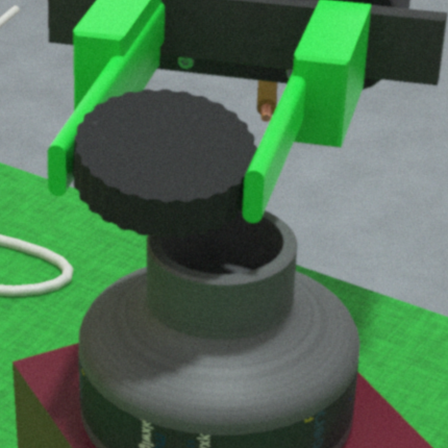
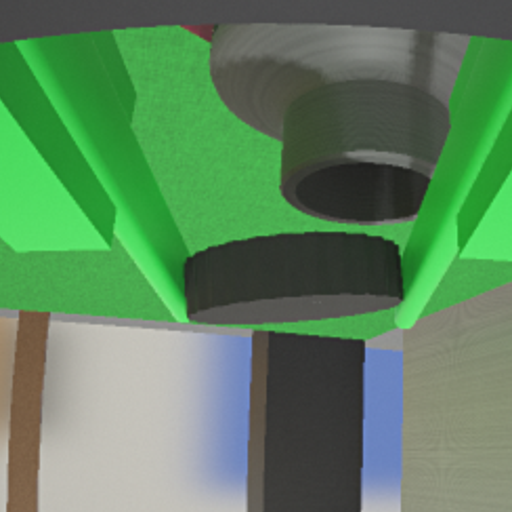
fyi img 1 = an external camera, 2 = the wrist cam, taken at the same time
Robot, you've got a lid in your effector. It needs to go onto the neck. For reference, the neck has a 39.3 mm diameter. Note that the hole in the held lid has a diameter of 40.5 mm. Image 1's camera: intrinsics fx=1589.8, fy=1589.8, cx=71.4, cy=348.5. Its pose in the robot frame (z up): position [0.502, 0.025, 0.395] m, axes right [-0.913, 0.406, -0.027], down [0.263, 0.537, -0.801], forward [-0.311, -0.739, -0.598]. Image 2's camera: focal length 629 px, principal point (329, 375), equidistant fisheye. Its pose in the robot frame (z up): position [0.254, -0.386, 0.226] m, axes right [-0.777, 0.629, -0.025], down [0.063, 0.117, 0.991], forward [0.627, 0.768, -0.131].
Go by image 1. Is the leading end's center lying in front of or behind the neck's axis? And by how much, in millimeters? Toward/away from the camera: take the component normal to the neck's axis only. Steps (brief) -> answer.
Image 1: leading end at (162, 179), neck at (221, 239)
Image 2: leading end at (291, 257), neck at (367, 194)
Let g be the gap along the axis, d the offset away from image 1's camera, and s the offset to the right in image 1
s ≈ -15.7 mm
In image 1 it looks 15.2 mm out along the axis: 0.84 g + 0.54 d + 0.01 s = 15.2
In image 2 it looks 13.5 mm out along the axis: 0.91 g - 0.4 d - 0.06 s = 13.5
Solving: g = 15.6 mm, d = 4.1 mm
Final answer: behind, 4.1 mm
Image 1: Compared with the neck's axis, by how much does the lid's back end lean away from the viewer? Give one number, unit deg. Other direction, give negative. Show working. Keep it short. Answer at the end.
Leading end at (162, 179)
10 mm back along its center line: (165, 148)
If it were straight, that would be at (162, 144)
The difference has a component of 2.7 px toward the viewer
At about 1.96 px/mm, that's 2.7 / 1.96 = 1.4 mm
Its back end leans asin(1.4 / 10) = 8° that way, so its leading end points away from the viewer
Final answer: -8
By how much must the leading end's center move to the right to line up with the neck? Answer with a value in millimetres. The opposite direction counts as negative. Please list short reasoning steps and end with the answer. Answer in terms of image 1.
Leading end at (162, 179), neck at (221, 239)
Gap along the axis ≈ 15.6 mm
Pushed straight on, it lands at (161, 230)
Its miss has a component of 60.0 px to the left
Scale that way ≈ 3.83 px/mm
Offset = 60.0 / 3.83 = 15.7 mm
Final answer: 15.7
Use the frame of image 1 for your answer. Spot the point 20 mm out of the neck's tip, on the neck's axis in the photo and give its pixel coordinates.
(223, 173)
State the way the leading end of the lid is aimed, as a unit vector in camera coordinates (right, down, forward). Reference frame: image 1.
[-0.04, 0.71, 0.71]
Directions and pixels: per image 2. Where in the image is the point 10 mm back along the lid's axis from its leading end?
(295, 304)
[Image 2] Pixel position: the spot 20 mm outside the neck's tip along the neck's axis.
(366, 280)
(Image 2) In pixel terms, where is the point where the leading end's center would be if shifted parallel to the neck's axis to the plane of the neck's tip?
(294, 191)
